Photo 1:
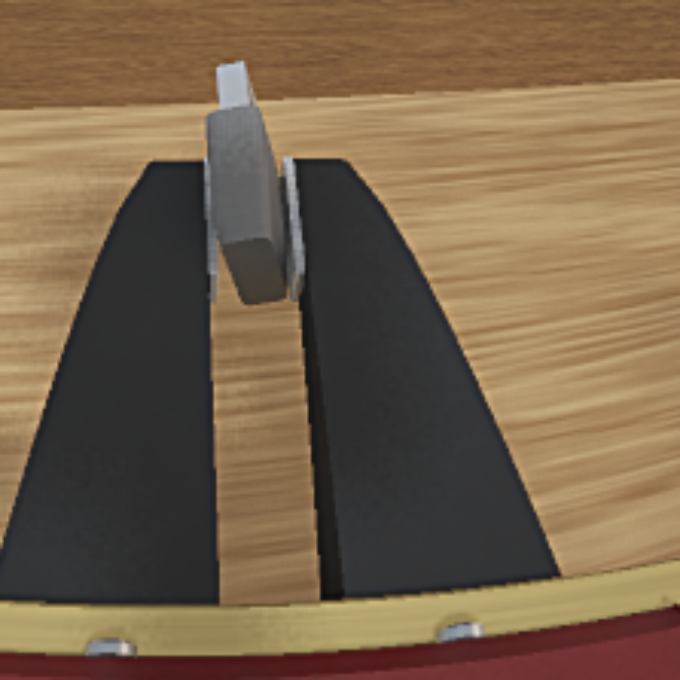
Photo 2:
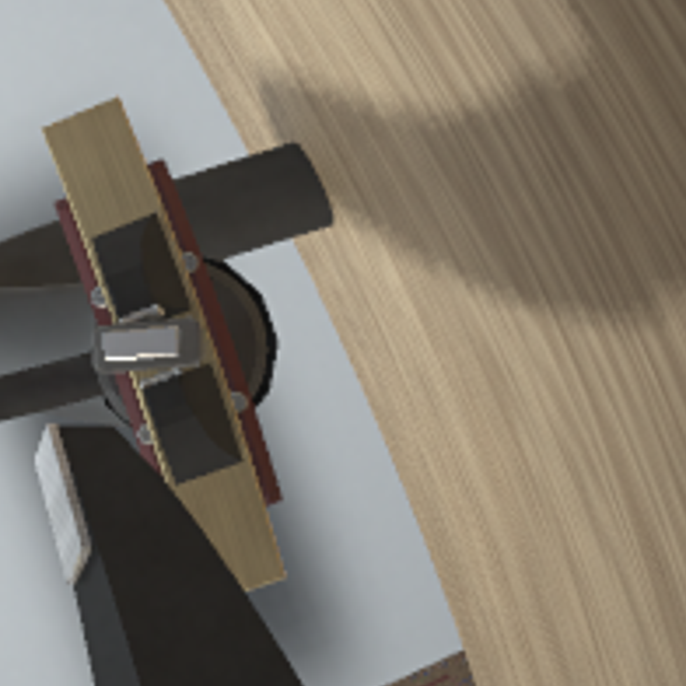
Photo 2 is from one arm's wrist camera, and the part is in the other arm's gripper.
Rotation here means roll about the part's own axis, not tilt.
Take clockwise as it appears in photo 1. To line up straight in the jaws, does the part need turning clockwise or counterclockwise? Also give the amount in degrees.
Clockwise, 15°
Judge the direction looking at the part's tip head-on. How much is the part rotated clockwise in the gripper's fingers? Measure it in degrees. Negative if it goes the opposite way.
15
